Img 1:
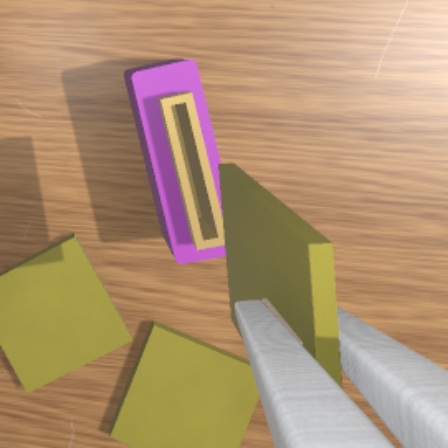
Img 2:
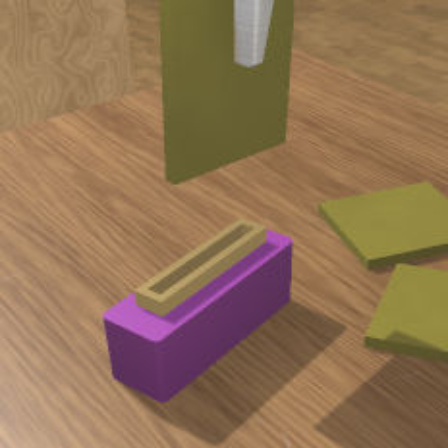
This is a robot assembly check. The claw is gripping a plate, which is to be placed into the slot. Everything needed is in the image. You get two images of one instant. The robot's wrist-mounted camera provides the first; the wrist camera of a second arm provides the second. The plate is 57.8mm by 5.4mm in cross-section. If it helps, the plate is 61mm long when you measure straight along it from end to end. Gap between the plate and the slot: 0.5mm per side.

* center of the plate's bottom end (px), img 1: [232, 242]
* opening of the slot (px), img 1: [194, 171]
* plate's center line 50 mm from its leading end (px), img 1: [305, 334]
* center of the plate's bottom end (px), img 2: [228, 160]
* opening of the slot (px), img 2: [203, 257]
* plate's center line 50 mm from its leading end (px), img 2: [230, 11]
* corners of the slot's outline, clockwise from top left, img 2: [147, 289], [242, 223], [254, 228], [160, 294]
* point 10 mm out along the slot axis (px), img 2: [202, 234]
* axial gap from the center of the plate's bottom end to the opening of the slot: 32 mm
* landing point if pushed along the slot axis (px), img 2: [230, 237]
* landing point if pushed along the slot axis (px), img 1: [205, 211]

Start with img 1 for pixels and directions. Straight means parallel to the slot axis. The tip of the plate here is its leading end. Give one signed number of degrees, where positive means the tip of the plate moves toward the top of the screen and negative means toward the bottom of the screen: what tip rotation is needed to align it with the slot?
-4

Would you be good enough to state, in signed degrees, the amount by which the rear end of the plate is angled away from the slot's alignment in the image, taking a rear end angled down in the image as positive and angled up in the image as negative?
+4°

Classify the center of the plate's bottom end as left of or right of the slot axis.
right

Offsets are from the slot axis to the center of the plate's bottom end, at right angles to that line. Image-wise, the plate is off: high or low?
Low

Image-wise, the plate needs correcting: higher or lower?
Higher

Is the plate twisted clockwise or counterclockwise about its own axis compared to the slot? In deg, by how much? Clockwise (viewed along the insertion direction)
clockwise, 7°

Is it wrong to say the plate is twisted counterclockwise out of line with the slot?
Yes
